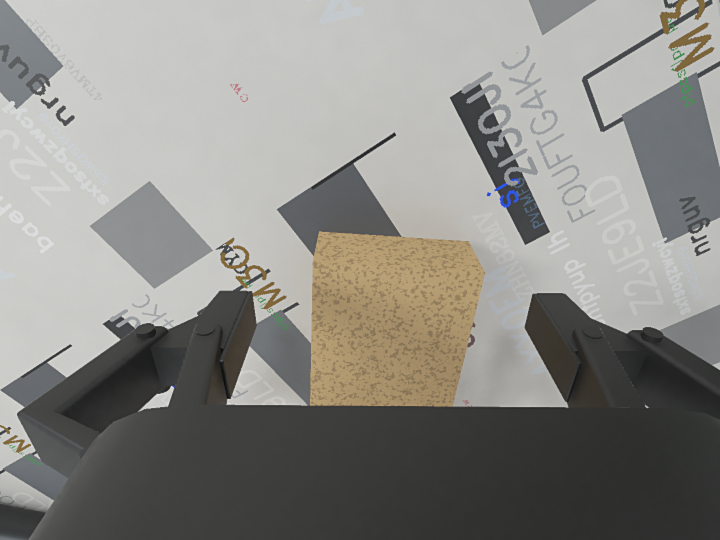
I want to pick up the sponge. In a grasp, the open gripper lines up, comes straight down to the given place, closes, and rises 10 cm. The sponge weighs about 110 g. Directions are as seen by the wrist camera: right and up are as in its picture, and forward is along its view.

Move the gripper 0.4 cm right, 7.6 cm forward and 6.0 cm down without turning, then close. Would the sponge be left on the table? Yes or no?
No

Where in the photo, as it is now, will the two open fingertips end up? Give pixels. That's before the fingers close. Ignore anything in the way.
[302, 417] and [474, 418]
